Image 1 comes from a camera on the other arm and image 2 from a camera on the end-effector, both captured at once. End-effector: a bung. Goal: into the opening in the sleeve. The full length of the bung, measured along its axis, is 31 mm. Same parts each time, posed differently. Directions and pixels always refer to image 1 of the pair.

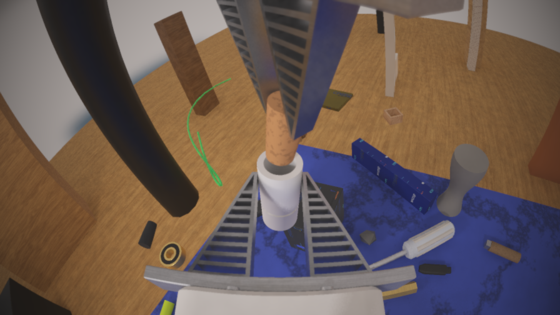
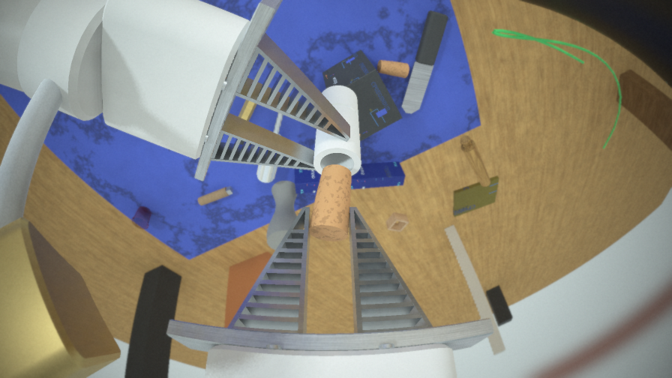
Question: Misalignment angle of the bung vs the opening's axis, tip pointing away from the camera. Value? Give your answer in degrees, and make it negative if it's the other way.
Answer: 3
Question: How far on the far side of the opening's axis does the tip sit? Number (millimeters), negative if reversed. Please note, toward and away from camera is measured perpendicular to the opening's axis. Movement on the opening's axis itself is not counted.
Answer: -0.1
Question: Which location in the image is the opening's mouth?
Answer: x=280, y=162
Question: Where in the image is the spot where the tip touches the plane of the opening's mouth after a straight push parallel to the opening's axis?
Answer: x=280, y=162

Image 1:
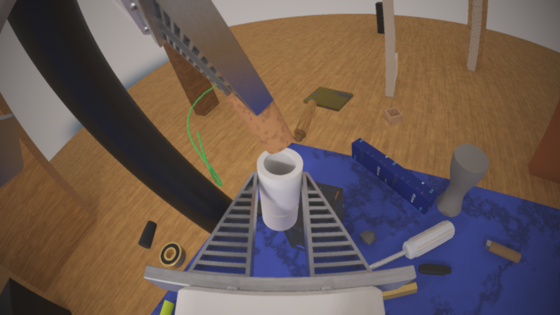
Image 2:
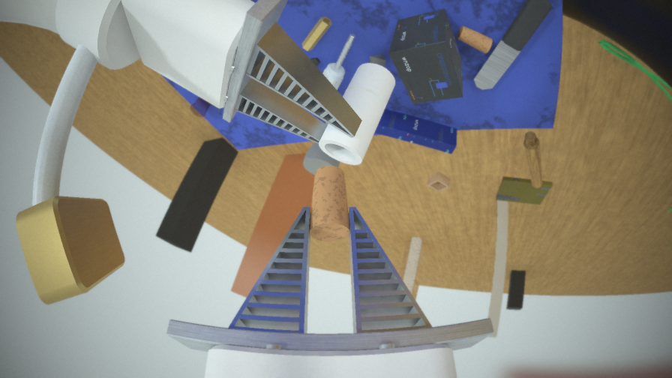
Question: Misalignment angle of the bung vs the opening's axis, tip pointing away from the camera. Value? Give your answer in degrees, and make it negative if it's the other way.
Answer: -12
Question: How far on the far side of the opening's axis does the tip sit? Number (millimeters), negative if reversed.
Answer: 0.1
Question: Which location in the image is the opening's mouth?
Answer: x=280, y=162
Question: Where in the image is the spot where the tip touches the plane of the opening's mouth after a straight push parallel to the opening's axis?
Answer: x=280, y=162

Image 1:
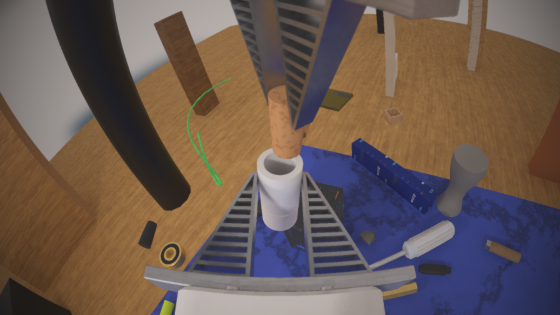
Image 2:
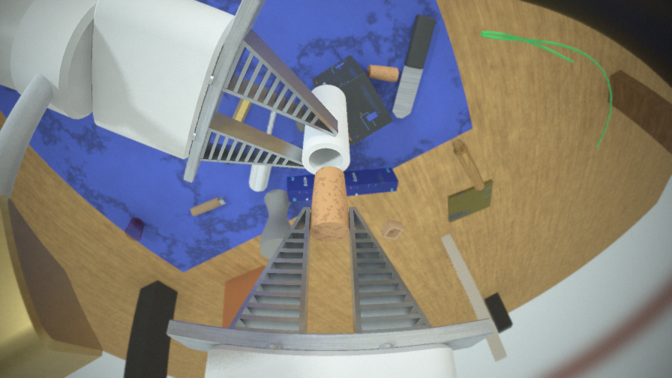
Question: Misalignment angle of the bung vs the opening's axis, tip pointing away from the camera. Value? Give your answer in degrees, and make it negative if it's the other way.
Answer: 0
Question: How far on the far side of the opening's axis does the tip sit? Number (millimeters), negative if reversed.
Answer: 4.2
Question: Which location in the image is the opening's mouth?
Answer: x=280, y=162
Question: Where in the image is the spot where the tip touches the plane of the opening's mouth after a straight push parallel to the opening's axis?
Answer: x=286, y=156

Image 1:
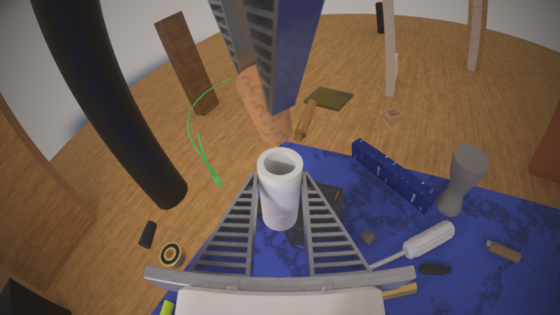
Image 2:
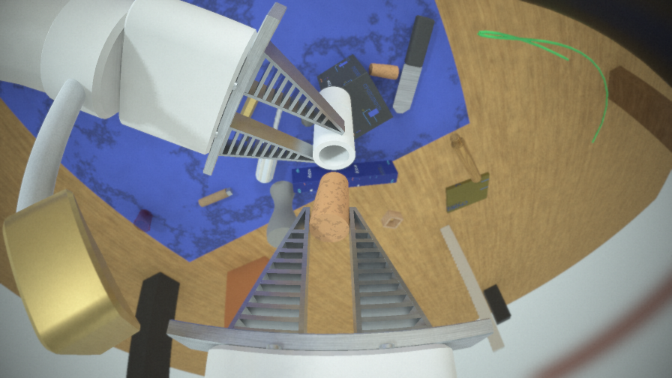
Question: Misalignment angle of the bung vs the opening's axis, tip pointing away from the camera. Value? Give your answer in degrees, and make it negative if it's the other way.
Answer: 13
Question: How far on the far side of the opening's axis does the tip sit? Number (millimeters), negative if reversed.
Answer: -0.9
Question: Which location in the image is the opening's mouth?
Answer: x=280, y=162
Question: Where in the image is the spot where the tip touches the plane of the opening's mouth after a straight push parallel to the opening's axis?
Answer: x=277, y=164

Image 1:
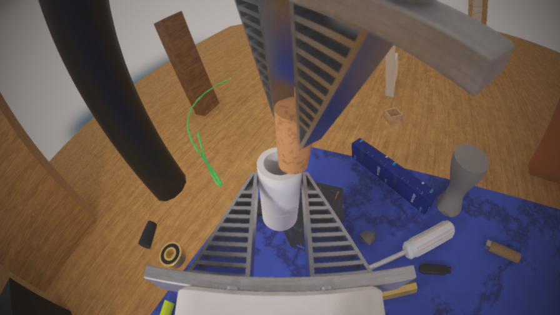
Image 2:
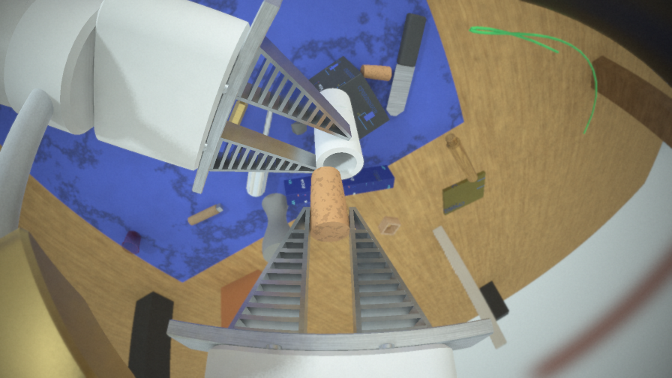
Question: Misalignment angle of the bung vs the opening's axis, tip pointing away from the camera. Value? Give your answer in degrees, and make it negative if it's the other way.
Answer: 1
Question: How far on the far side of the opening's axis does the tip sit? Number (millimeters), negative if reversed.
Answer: -4.4
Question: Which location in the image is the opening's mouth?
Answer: x=280, y=162
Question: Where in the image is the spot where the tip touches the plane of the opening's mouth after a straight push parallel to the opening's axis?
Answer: x=292, y=169
